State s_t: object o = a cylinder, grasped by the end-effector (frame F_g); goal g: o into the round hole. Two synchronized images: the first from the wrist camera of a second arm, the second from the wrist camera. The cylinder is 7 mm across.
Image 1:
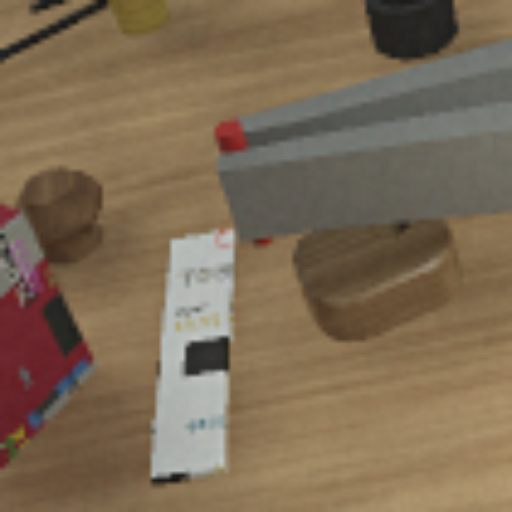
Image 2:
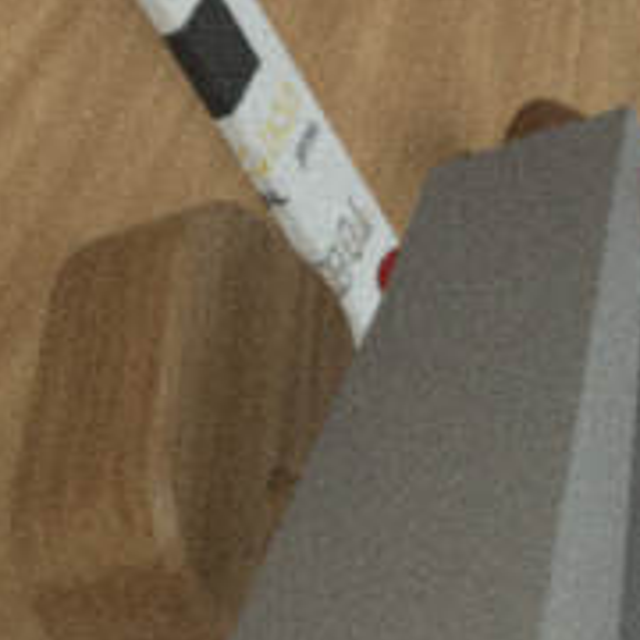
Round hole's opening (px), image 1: (391, 225)
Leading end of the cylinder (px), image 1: (264, 243)
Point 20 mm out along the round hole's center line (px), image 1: (377, 166)
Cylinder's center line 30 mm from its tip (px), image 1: (236, 155)
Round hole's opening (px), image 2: (294, 512)
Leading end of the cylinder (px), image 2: (380, 284)
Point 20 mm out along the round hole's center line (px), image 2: (491, 462)
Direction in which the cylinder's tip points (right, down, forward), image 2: [-0.90, 0.32, 0.30]
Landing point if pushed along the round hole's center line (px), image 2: (379, 284)
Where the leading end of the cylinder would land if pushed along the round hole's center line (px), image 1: (264, 244)
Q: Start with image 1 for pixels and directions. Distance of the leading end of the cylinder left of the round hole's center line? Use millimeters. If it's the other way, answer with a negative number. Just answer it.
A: 33.2
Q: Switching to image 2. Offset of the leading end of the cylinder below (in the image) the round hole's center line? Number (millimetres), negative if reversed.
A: -19.0
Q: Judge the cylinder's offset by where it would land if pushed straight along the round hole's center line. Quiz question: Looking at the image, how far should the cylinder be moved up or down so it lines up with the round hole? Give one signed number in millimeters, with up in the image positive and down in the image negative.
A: -19.0 mm
